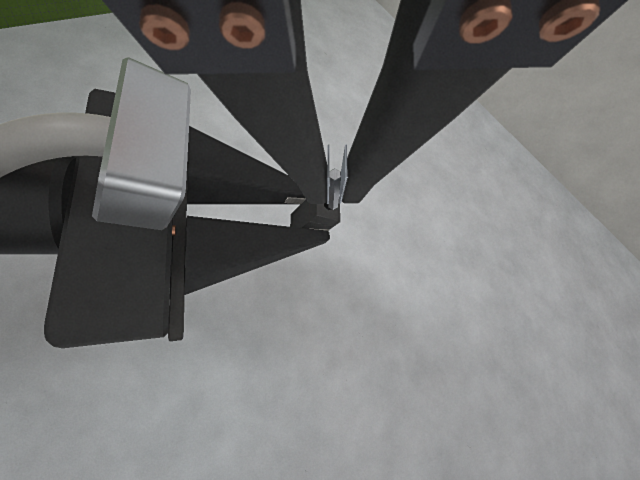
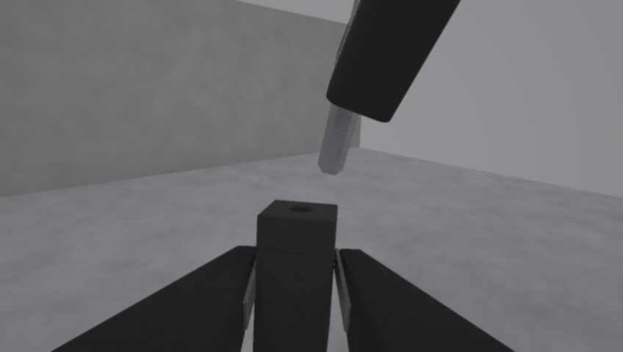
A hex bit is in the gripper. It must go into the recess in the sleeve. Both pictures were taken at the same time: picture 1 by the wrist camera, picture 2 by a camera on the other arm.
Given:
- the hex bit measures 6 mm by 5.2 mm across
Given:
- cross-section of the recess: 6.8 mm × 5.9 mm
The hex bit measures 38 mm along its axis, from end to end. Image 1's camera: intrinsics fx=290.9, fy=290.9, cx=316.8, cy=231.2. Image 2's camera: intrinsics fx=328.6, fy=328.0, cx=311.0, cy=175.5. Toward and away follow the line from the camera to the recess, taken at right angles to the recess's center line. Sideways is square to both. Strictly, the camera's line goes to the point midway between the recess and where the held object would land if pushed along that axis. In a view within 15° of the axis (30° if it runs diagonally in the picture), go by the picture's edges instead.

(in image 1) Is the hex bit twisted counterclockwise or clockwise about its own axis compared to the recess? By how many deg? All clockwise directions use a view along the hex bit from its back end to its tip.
counterclockwise, 2°
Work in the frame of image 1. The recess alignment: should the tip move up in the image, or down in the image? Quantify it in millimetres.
up, 1.5 mm
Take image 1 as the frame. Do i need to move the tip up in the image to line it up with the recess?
yes
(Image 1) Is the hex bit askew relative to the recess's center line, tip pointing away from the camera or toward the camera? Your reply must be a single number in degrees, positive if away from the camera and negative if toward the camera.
30
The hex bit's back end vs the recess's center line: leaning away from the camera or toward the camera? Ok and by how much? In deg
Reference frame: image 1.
toward, 30°
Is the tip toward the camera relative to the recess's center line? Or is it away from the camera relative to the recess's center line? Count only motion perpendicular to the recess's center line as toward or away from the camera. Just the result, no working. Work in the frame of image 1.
toward
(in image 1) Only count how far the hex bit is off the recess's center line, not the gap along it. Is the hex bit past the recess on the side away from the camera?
No
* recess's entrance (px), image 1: (328, 205)
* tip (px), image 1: (333, 204)
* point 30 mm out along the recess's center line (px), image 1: (359, 179)
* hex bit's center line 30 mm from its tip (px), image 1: (334, 181)
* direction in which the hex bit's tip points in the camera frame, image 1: [0.03, 0.25, 0.97]
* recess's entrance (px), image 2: (301, 208)
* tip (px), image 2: (329, 168)
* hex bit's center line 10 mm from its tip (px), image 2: (339, 132)
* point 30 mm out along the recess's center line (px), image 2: (307, 86)
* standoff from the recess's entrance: 11.2 mm
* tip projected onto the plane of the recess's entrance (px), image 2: (326, 215)
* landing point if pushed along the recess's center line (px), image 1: (322, 213)
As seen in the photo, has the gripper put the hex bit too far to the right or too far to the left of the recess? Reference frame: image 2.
It has put it too far to the right.
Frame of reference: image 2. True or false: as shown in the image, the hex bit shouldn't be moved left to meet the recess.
False
